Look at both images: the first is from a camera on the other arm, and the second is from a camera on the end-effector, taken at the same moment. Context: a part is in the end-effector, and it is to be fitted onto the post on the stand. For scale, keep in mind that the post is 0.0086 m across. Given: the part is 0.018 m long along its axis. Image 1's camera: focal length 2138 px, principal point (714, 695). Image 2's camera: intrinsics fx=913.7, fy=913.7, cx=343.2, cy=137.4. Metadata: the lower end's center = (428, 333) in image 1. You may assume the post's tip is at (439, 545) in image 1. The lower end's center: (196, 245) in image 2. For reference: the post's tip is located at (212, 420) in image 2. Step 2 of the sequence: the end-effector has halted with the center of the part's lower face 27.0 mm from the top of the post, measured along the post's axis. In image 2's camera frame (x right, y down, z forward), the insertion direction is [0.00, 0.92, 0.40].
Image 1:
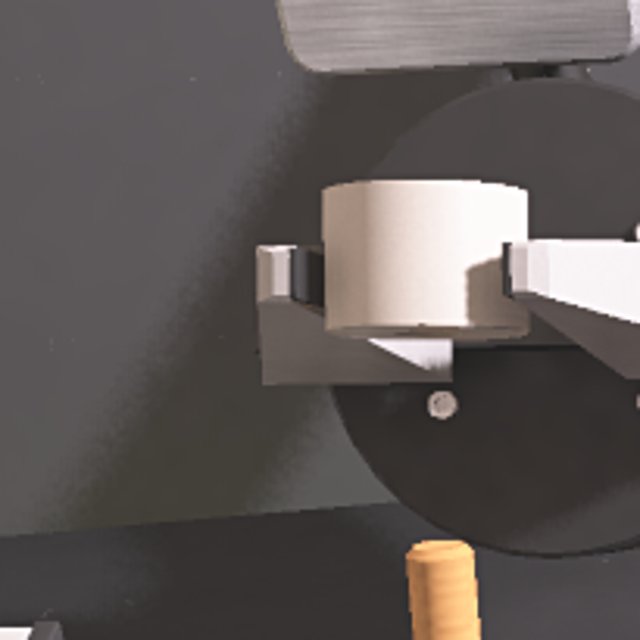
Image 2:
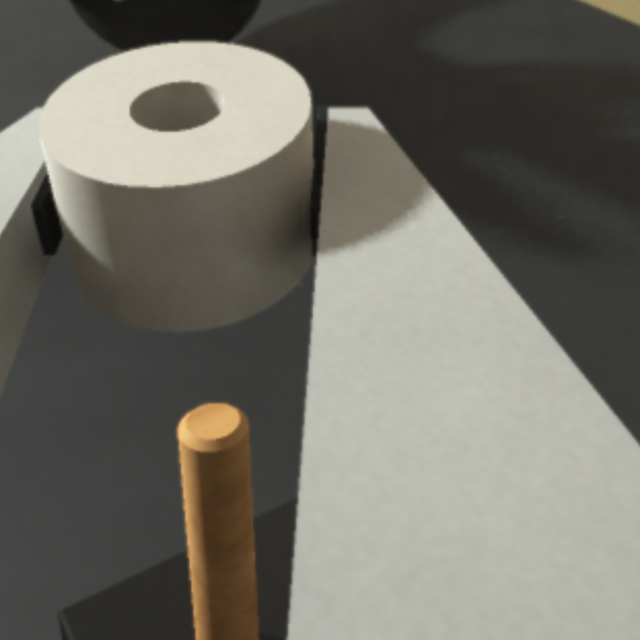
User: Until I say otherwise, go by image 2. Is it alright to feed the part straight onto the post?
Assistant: Not yet. Swing the part's tail end 3° right and 11° to the far side, pivoting on its lower end. Shift the part 1 mm right and 4 mm to the far side. Then slide it straight on.
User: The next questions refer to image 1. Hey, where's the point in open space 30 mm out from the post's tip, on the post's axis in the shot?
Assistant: (419, 313)
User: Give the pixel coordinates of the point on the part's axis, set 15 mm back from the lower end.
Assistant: (426, 215)
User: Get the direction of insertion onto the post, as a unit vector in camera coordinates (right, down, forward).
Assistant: [0.05, 0.96, 0.28]
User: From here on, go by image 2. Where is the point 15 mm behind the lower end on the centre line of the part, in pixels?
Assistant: (180, 128)
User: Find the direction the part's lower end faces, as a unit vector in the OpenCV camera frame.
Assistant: [0.01, 0.83, 0.56]
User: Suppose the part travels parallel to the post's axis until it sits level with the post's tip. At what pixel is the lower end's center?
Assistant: (209, 442)
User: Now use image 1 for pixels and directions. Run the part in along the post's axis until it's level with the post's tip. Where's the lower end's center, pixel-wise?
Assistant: (445, 539)
